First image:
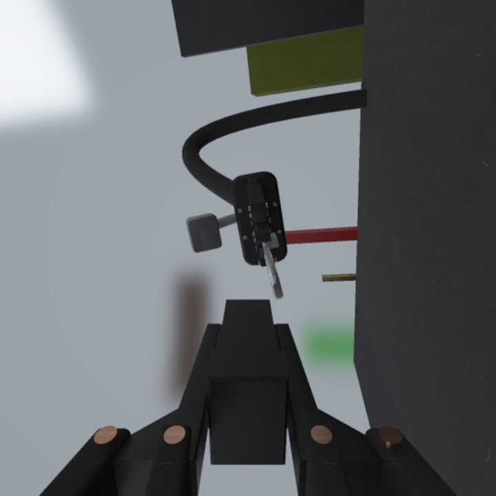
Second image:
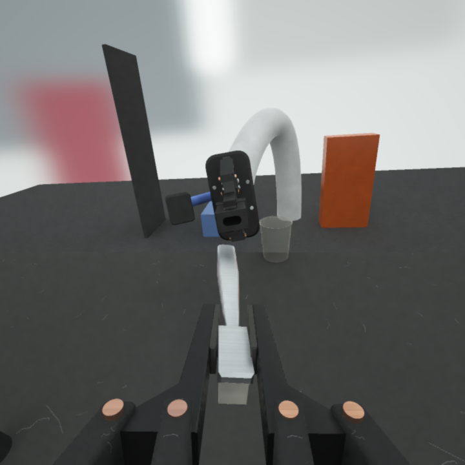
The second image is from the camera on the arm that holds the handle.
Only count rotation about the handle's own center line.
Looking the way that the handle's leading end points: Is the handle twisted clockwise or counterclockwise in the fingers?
Clockwise

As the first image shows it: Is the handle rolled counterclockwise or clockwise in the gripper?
Counterclockwise

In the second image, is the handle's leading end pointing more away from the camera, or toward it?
Away
